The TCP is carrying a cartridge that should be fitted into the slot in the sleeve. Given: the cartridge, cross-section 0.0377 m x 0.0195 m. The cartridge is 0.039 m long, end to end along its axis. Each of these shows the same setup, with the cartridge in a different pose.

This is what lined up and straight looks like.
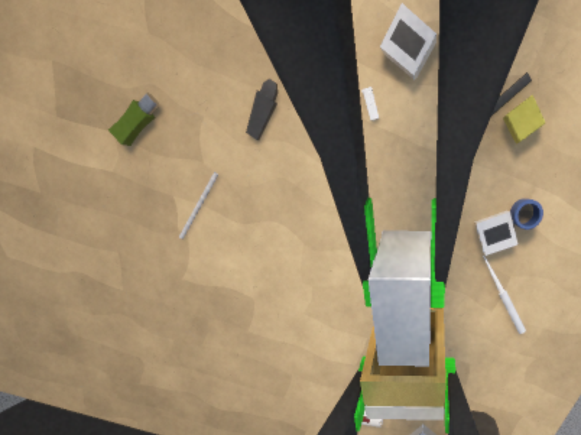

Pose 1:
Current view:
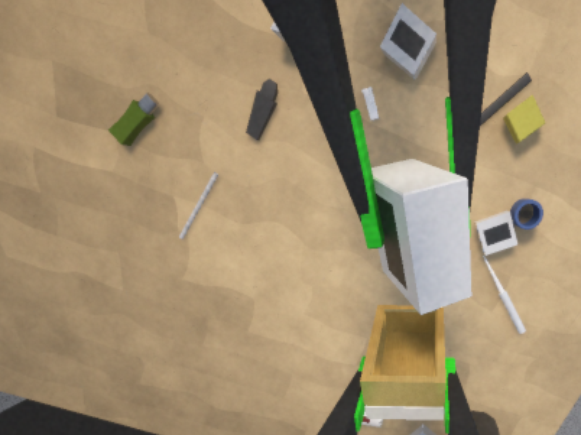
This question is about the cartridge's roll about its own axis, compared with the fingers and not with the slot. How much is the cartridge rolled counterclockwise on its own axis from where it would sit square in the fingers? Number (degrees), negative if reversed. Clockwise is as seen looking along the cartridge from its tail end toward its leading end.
27

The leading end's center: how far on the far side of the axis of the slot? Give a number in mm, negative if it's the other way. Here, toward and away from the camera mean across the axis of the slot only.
-0.5

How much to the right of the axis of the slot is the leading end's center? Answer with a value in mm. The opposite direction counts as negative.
7.1

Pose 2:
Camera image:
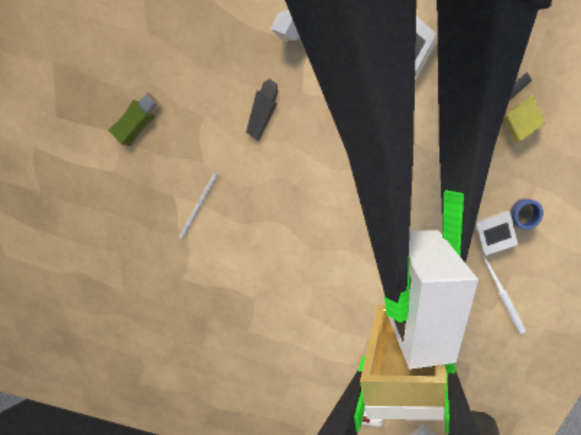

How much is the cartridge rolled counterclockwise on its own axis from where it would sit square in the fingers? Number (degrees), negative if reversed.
-28

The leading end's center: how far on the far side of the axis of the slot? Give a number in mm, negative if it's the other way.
-0.8

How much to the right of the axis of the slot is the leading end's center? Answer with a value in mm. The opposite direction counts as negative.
4.9

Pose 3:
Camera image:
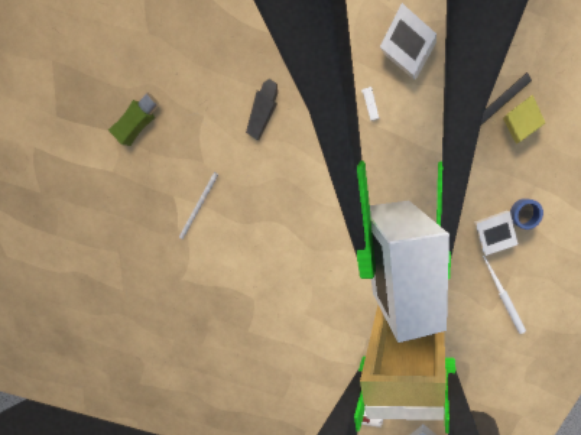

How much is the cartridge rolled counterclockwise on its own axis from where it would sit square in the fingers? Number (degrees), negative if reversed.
22

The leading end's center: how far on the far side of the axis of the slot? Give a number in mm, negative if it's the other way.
3.3

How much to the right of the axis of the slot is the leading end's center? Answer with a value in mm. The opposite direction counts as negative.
0.3

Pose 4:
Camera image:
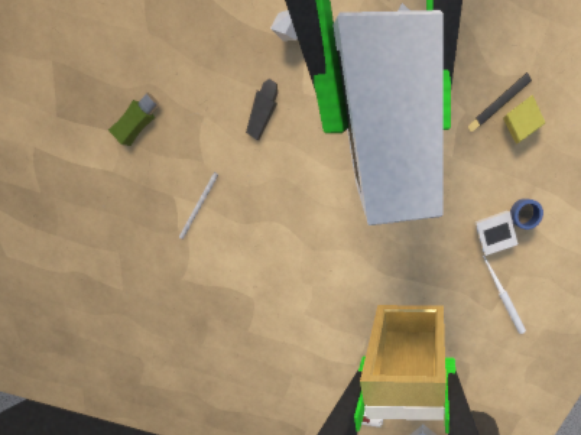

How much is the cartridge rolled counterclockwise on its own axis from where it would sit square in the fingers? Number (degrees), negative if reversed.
15

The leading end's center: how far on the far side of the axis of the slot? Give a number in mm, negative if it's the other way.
-7.7

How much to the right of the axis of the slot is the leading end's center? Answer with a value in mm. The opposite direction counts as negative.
-2.2

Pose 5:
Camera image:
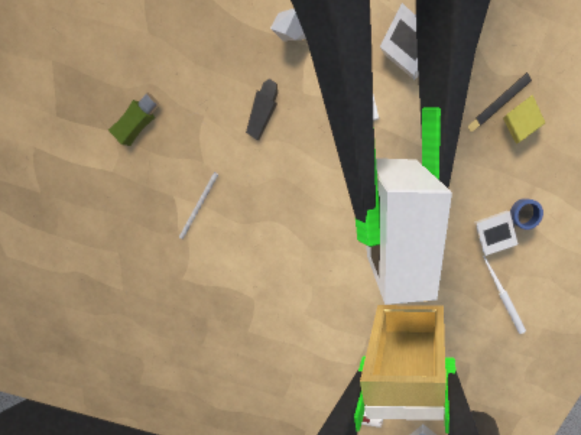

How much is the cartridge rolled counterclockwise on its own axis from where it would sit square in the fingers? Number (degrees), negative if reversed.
-21

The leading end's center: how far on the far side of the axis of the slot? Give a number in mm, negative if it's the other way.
8.0

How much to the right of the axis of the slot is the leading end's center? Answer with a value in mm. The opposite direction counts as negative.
-2.1

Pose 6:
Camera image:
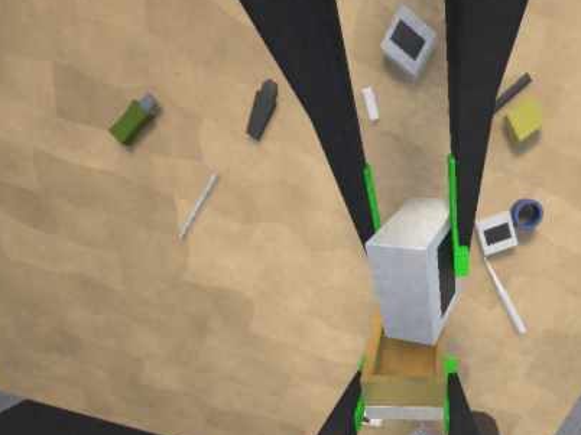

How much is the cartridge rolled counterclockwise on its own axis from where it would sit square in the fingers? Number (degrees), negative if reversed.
-24

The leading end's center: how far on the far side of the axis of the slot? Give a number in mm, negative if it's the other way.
0.7

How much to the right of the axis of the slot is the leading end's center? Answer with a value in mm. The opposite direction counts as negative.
8.4

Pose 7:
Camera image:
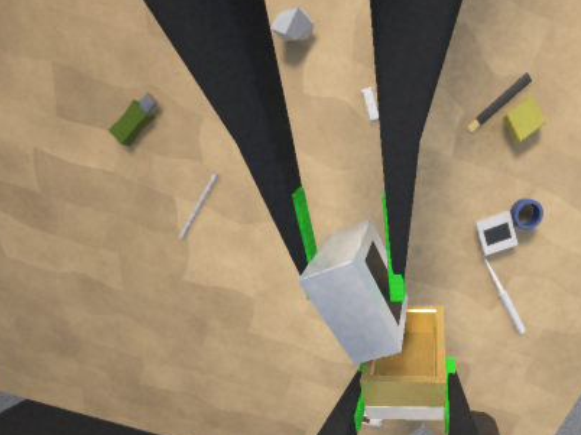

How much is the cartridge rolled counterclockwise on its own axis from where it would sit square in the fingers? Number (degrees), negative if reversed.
0

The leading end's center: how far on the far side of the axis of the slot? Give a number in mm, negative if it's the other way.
-0.1

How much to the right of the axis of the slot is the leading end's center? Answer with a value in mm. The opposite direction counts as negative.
-9.5
